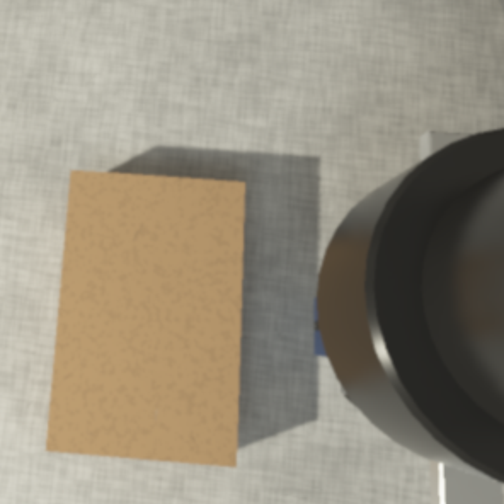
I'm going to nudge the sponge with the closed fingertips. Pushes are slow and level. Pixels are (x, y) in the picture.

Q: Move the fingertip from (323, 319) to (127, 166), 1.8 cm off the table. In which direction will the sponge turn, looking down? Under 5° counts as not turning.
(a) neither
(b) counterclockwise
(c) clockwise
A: b
